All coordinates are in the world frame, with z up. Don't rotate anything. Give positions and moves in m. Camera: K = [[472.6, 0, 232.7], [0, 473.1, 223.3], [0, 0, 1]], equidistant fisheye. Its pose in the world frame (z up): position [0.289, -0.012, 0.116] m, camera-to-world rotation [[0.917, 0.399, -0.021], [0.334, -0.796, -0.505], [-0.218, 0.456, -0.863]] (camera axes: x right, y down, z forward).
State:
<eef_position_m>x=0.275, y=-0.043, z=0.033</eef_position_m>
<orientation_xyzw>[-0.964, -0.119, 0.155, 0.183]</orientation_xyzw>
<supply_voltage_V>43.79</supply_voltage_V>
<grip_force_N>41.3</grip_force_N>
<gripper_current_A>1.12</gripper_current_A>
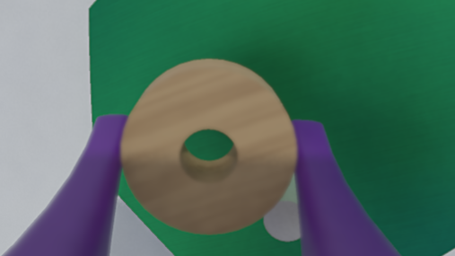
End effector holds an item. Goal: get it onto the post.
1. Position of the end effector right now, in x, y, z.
x=0.275, y=-0.043, z=0.033
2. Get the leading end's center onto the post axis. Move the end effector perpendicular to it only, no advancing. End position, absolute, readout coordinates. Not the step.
x=0.296, y=-0.055, z=0.033
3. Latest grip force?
41.3 N
